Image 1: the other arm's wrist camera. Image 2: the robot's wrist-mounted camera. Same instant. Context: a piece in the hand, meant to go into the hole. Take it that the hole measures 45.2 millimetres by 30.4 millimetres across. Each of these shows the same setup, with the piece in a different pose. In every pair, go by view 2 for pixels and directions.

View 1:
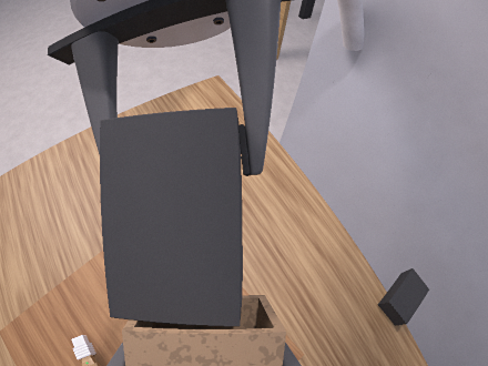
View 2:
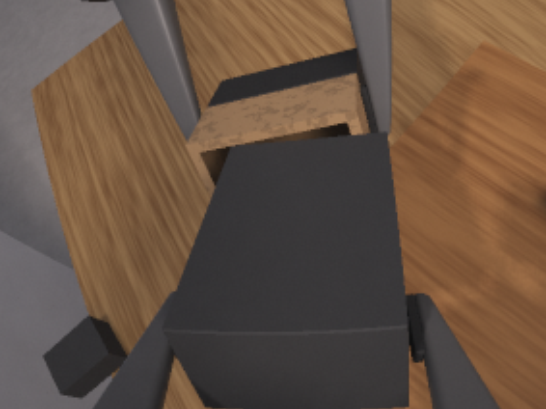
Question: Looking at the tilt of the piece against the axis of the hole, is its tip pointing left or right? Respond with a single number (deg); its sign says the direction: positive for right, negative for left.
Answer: -1

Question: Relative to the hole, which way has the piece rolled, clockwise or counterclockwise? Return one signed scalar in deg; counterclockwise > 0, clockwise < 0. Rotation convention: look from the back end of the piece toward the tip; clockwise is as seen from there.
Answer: -8

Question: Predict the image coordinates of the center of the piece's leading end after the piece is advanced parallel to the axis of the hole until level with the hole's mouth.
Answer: x=315, y=179

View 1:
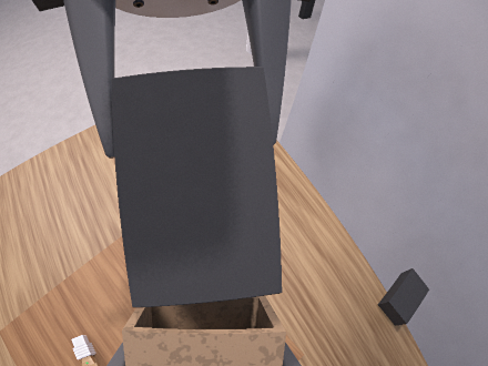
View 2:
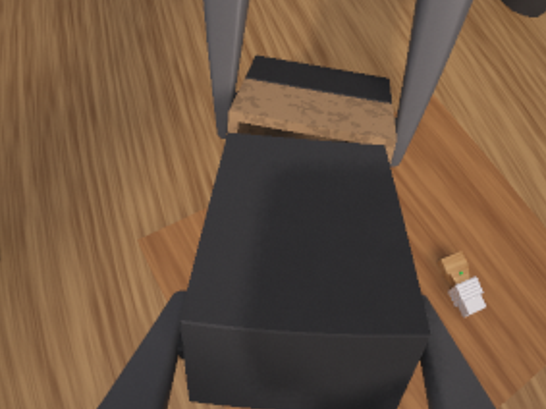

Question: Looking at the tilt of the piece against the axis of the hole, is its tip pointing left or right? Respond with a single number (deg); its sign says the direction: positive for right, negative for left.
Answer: -5

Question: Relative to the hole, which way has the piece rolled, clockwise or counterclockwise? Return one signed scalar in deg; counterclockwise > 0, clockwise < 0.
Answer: 3

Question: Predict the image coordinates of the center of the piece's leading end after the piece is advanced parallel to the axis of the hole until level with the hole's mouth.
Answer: x=305, y=159

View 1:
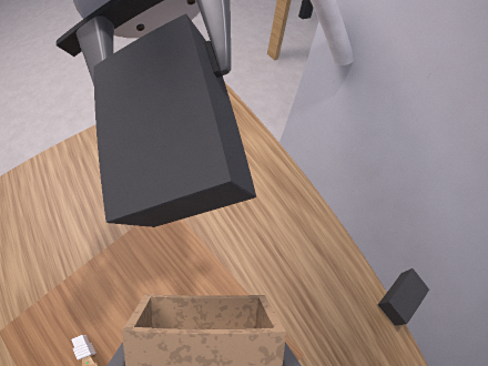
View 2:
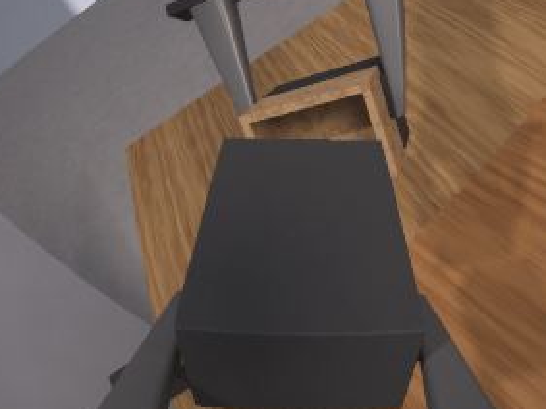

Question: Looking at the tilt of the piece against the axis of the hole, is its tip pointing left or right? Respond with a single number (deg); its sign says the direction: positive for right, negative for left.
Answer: -16

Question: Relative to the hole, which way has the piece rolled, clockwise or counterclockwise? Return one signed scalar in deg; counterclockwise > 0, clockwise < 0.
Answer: -22

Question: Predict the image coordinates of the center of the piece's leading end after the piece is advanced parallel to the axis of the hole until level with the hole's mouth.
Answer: x=331, y=135

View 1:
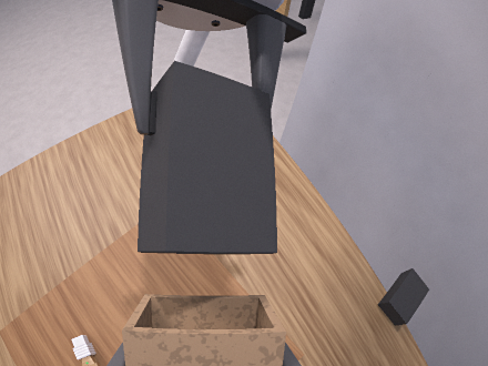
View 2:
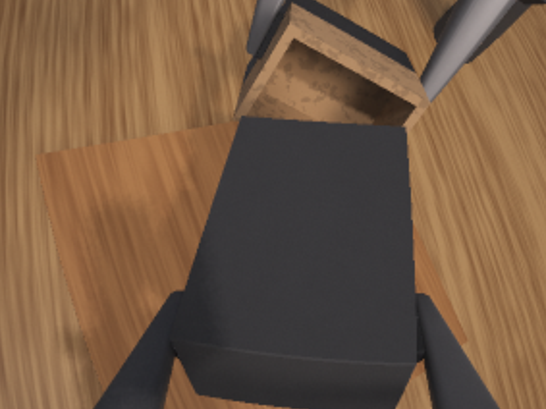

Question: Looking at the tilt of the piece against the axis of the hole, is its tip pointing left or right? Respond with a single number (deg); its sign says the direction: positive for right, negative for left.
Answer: 7

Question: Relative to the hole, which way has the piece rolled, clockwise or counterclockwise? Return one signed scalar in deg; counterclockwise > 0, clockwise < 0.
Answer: 30

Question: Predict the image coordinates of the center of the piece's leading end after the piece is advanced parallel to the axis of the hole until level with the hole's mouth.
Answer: x=320, y=125
